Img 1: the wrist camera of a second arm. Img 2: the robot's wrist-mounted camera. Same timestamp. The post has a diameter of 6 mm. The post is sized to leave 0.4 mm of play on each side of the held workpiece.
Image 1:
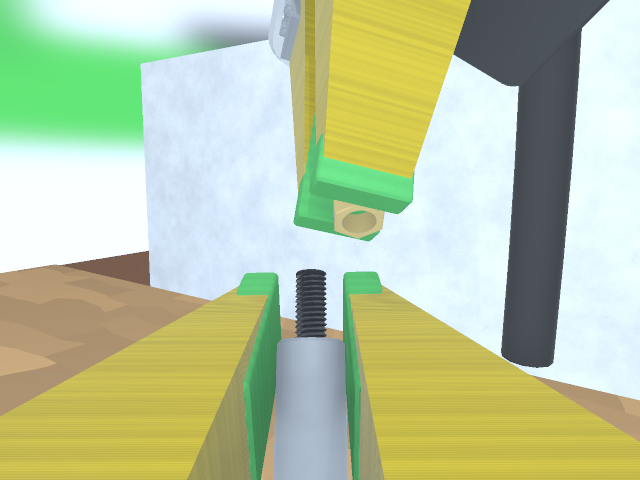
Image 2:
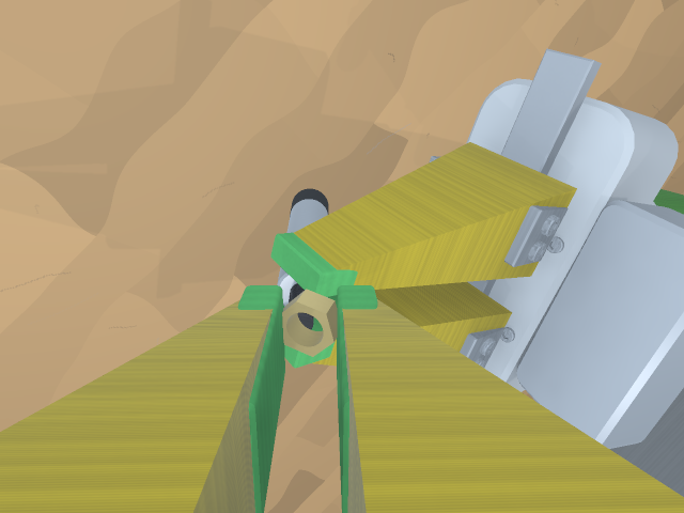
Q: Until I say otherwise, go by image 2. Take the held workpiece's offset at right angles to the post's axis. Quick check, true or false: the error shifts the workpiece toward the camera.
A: True
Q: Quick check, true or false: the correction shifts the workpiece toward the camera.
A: False
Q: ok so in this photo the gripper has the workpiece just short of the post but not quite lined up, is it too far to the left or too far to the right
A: too far to the right
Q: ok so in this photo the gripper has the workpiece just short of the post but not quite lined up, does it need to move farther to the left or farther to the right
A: farther to the left
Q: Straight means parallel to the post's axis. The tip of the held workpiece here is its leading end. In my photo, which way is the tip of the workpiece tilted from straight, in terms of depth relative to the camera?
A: Away from the camera
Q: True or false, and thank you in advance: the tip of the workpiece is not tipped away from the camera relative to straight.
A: False
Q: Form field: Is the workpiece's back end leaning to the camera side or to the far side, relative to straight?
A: The back end leans 1.7° to the camera side.
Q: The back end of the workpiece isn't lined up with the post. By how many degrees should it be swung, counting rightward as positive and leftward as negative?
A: +18.8°
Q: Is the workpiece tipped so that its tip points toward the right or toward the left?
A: Its tip points toward the right.
